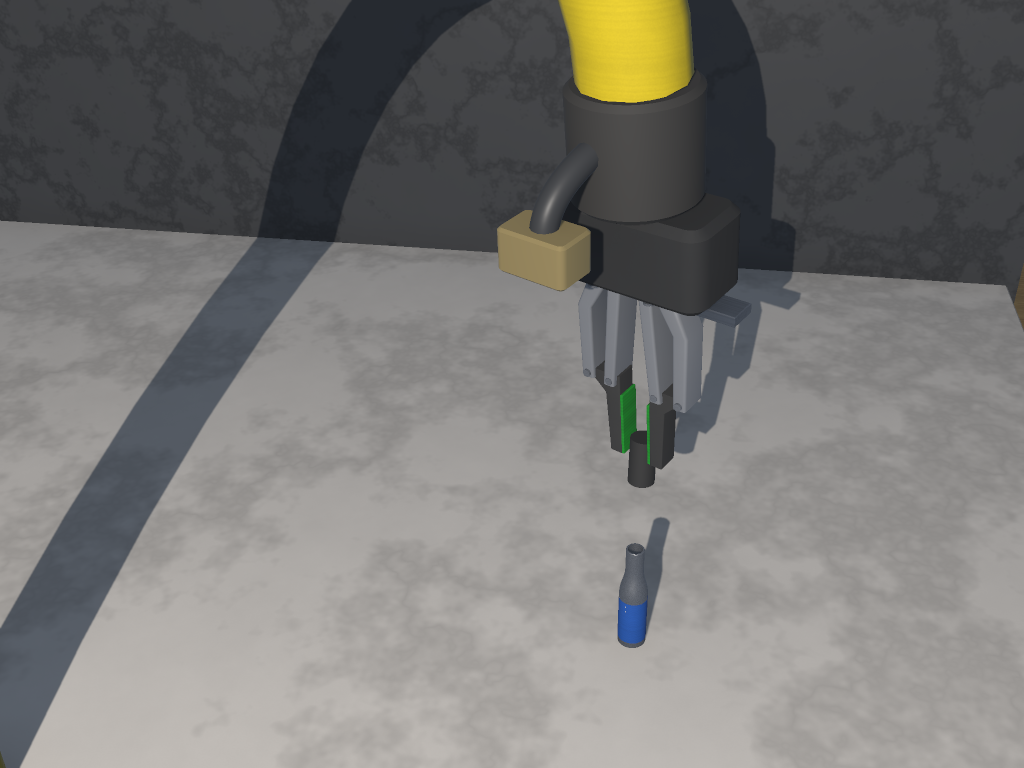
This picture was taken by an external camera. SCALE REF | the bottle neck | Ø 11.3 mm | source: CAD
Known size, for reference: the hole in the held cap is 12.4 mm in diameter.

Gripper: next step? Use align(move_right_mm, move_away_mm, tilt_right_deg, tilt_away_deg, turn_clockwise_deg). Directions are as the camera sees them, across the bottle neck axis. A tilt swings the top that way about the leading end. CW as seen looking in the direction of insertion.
align(-1.4, -2.6, -1, -4, 0)
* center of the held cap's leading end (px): [641, 480]
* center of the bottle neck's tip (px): [635, 548]
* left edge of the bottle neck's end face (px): [626, 548]
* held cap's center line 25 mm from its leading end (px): [643, 444]
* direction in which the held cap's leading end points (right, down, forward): [0.00, 0.89, 0.47]
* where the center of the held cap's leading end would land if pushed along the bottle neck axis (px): [637, 546]
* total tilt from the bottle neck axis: 4°
